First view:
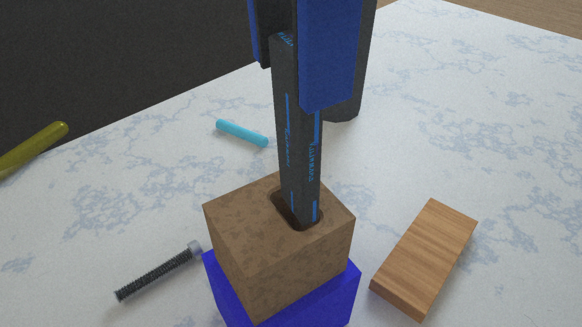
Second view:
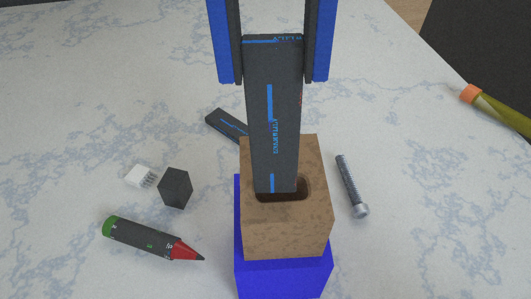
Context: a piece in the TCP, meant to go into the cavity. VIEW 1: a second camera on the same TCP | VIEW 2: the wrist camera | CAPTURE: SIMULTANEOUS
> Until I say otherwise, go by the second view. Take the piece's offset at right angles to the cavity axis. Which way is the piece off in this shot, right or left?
It's off to the left.

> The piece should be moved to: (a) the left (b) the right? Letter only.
b

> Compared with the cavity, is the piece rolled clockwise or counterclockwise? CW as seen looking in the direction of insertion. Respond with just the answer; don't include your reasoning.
Clockwise

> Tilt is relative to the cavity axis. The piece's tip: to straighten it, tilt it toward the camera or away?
Away, by 3°.

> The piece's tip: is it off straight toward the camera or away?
Toward, by 3°.

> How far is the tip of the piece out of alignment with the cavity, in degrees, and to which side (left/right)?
3 degrees, right
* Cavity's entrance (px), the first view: (294, 205)
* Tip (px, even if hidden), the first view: (299, 207)
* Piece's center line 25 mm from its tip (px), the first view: (298, 171)
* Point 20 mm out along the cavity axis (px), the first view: (294, 176)
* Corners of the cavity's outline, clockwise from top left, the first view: (266, 193), (292, 181), (324, 218), (297, 232)
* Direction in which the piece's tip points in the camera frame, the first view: [0.02, 0.68, 0.73]
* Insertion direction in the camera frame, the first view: [-0.01, 0.73, 0.69]
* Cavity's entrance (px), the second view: (281, 187)
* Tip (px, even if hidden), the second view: (275, 186)
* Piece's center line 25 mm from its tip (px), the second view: (274, 154)
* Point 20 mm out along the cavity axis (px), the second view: (283, 164)
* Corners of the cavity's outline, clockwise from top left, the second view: (254, 176), (305, 174), (309, 198), (255, 201)
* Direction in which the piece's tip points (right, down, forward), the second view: [0.02, 0.68, 0.73]
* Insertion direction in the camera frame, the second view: [-0.02, 0.64, 0.77]
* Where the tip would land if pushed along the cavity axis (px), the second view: (275, 188)
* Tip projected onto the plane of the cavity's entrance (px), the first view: (299, 209)

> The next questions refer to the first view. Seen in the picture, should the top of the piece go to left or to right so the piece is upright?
right

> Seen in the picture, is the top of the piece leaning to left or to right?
left
